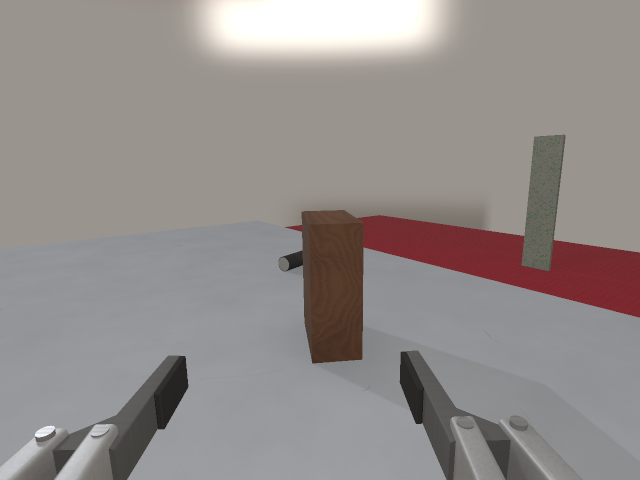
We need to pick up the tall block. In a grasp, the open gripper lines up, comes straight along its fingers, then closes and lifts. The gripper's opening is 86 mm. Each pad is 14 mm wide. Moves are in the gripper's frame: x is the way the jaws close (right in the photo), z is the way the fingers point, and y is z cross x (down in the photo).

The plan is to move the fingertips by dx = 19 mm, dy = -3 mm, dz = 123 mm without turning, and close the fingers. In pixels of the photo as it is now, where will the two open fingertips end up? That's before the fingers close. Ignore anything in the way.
(270, 274) and (387, 272)

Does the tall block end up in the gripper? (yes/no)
yes
